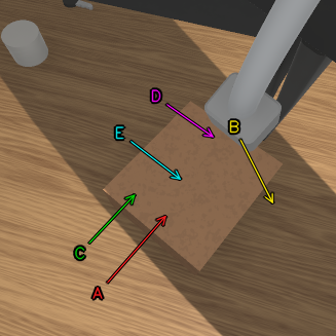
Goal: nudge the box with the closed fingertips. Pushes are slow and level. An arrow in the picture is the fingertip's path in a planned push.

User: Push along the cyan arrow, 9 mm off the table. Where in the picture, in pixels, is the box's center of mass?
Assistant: [192, 185]

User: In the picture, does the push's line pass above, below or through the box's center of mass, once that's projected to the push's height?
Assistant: Through it

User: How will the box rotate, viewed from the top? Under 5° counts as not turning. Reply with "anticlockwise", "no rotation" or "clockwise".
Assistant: no rotation
